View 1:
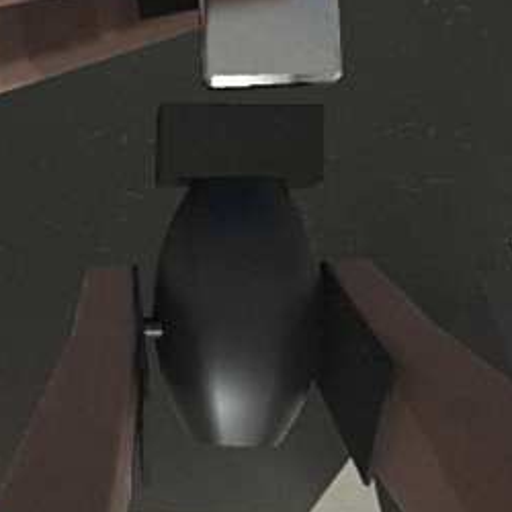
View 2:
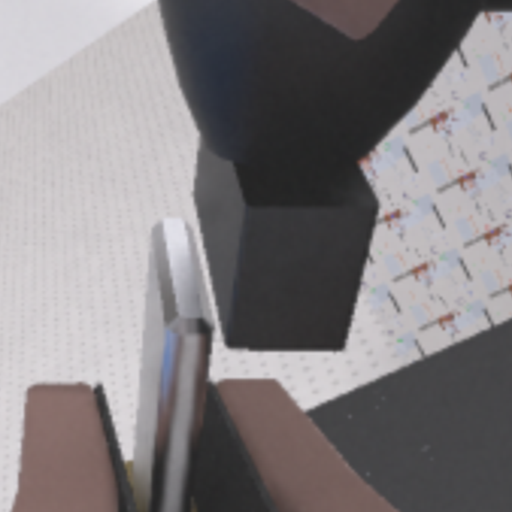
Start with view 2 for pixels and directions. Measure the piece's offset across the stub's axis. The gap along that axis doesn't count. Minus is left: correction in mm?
-7.4 mm
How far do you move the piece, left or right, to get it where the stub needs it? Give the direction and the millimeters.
7.4 mm left
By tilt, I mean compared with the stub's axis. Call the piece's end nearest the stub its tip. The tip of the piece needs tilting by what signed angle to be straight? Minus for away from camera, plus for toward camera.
+3°
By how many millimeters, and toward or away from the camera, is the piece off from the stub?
3.5 mm toward the camera.
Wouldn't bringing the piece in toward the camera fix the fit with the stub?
No
